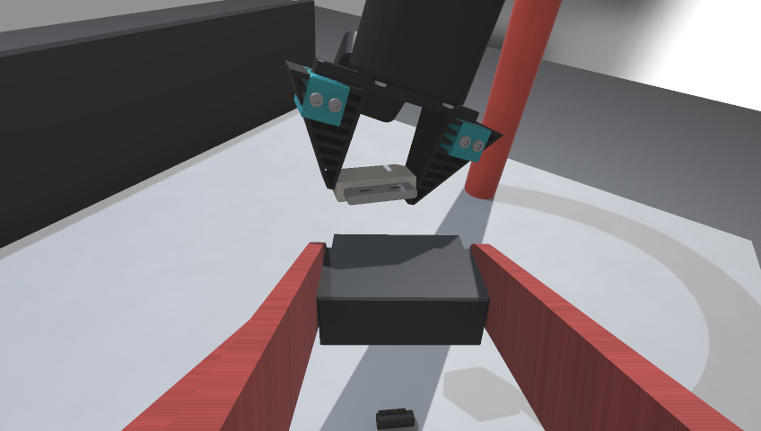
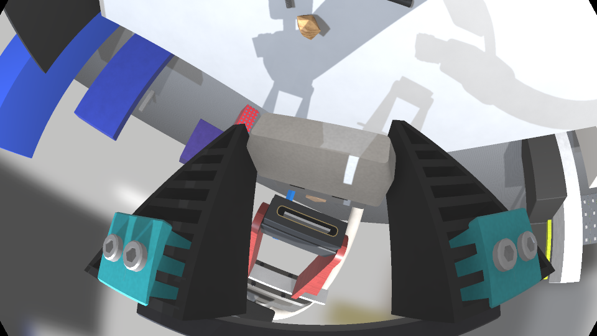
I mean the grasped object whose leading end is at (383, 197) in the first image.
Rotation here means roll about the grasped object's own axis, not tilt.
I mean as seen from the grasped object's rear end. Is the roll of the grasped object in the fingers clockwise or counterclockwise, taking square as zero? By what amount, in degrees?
18° clockwise

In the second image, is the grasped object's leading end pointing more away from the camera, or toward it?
away

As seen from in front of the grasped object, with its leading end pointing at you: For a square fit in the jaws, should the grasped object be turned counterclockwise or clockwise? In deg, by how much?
18° clockwise

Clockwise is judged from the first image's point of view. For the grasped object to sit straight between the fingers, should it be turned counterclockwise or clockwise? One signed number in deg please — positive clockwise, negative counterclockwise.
18
